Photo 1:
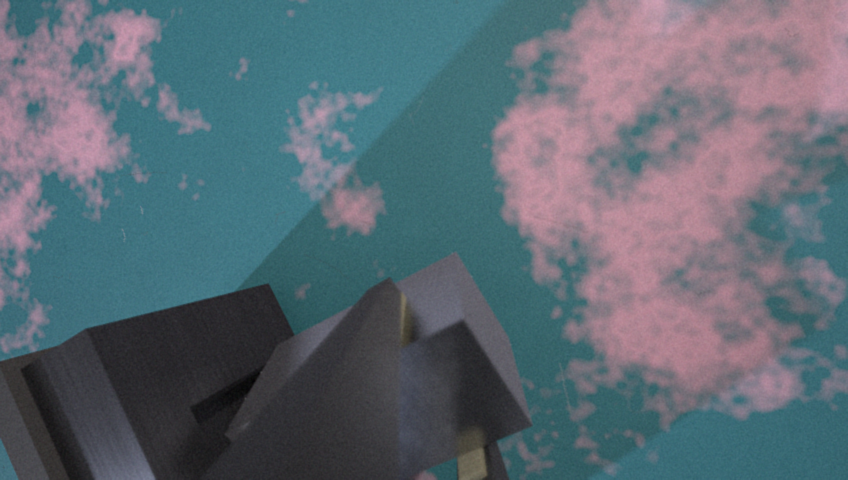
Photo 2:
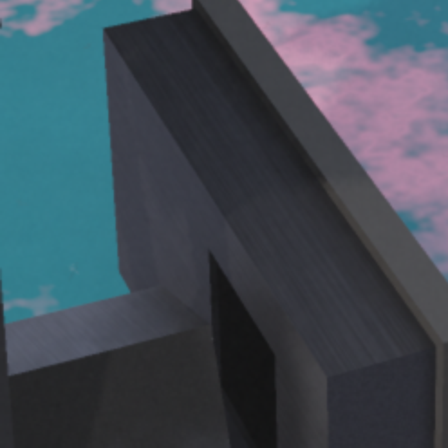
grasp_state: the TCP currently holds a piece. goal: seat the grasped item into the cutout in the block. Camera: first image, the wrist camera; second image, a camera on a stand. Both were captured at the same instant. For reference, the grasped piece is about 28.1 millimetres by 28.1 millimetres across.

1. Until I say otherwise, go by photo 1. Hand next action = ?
Turn the piece 22.5° clockwise, as seen from its rear end. Then slide it straight in.
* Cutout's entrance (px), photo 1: (267, 435)
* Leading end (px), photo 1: (292, 423)
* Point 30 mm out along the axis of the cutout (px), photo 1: (369, 384)
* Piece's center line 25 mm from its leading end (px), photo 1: (380, 382)
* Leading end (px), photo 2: (198, 385)
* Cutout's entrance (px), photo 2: (243, 372)
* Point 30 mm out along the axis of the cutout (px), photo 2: (66, 422)
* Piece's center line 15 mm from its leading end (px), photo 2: (109, 408)
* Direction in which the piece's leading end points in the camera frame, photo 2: [0.90, -0.19, 0.40]
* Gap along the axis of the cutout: 7.7 mm
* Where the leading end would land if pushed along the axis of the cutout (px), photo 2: (243, 372)
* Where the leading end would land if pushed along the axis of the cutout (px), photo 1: (267, 435)

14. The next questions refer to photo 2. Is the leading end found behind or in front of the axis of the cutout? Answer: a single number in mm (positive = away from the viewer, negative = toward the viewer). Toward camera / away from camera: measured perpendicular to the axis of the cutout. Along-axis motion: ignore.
+0.2

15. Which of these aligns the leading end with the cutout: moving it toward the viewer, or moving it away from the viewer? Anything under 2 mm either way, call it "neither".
neither

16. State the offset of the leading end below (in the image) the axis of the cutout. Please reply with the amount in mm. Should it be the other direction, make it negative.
0.0
